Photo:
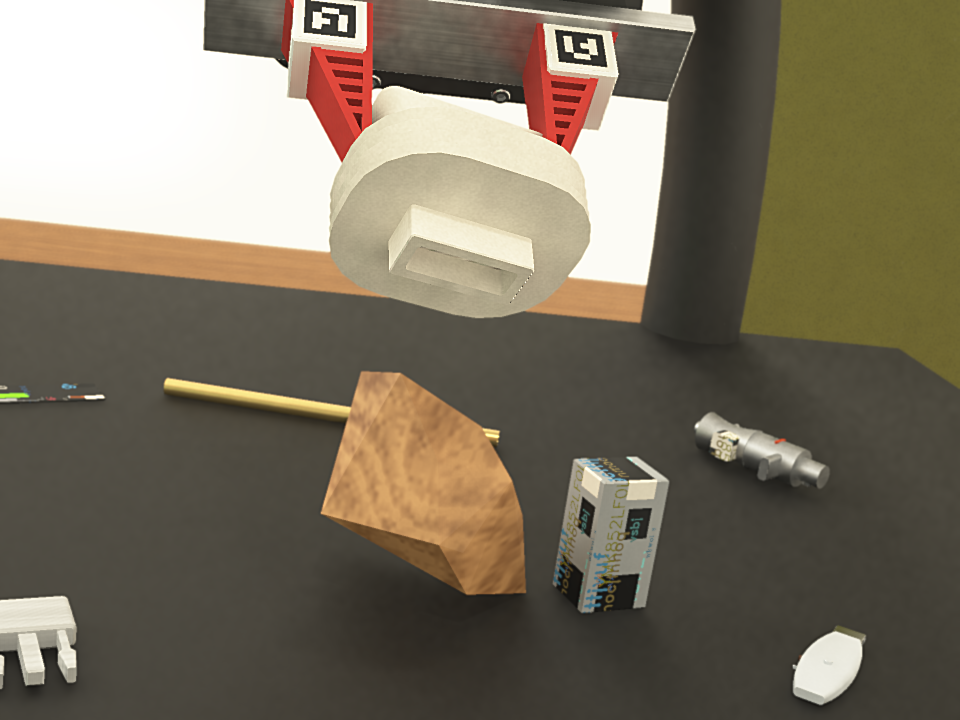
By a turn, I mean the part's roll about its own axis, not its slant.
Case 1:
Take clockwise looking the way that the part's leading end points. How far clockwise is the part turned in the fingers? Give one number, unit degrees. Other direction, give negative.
-15
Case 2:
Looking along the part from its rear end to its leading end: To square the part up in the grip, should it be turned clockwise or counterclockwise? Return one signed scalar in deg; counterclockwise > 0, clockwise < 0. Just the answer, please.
-15
